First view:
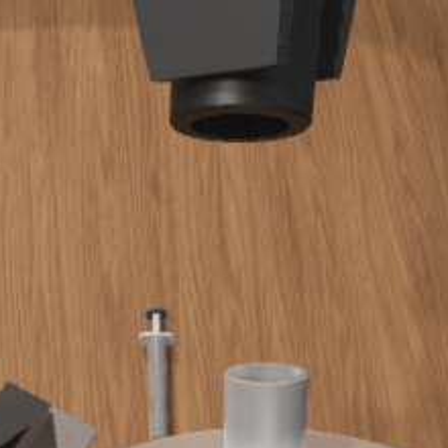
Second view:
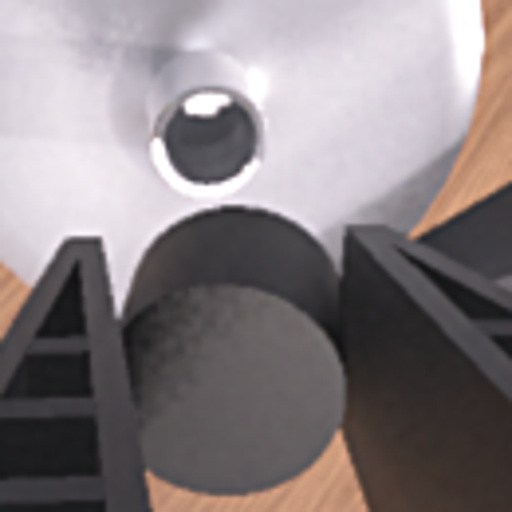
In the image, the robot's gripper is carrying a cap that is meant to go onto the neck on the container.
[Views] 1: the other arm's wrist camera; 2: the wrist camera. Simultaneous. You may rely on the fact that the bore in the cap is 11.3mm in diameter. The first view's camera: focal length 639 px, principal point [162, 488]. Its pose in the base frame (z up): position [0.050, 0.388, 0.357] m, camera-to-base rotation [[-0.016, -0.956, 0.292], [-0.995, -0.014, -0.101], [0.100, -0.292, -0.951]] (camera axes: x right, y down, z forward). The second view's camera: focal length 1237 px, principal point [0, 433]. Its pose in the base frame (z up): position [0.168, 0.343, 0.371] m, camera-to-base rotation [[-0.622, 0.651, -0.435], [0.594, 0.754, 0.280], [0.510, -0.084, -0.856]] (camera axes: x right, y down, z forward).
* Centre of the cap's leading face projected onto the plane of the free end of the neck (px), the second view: [209, 183]
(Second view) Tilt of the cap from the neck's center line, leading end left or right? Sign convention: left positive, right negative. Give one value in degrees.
-8
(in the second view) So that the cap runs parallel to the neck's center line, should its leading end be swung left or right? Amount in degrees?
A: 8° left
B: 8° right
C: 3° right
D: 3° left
A
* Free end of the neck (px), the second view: [209, 142]
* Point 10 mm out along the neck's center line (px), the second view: [217, 177]
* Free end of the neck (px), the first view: [266, 371]
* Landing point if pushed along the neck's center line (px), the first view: [237, 369]
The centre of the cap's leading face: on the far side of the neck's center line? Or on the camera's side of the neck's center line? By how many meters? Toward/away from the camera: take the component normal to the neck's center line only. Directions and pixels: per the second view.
Far side, 0.0039 m
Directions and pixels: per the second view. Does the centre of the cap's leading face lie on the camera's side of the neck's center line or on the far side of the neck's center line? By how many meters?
Far side, 0.0039 m
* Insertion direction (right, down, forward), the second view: [0.08, -0.50, 0.86]
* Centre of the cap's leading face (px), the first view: [239, 127]
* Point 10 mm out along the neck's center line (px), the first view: [268, 290]
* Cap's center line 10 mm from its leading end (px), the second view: [225, 364]
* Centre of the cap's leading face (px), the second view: [234, 303]
